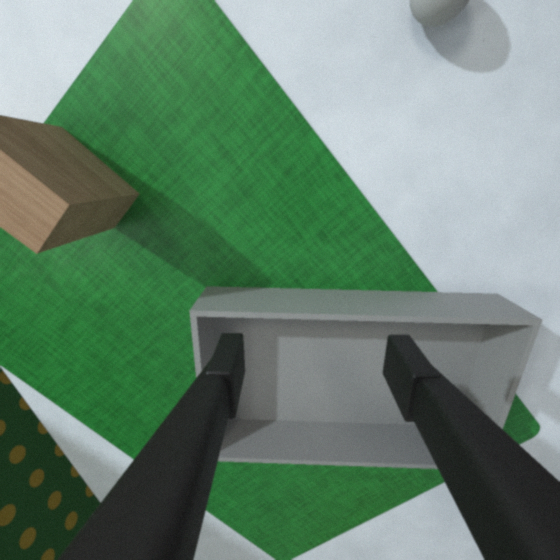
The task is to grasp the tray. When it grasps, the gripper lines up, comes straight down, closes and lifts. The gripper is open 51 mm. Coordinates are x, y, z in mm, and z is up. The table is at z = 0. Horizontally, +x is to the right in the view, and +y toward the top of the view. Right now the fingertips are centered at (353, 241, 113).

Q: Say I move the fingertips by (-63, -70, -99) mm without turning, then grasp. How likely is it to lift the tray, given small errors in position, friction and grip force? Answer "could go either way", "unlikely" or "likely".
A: likely

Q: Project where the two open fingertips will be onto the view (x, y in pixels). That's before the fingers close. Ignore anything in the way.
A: (184, 354) and (250, 355)

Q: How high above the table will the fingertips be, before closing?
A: 15 mm

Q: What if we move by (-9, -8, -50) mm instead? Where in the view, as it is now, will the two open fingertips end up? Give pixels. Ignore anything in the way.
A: (242, 310) and (337, 311)

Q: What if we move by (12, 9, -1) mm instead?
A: (276, 331) and (420, 333)
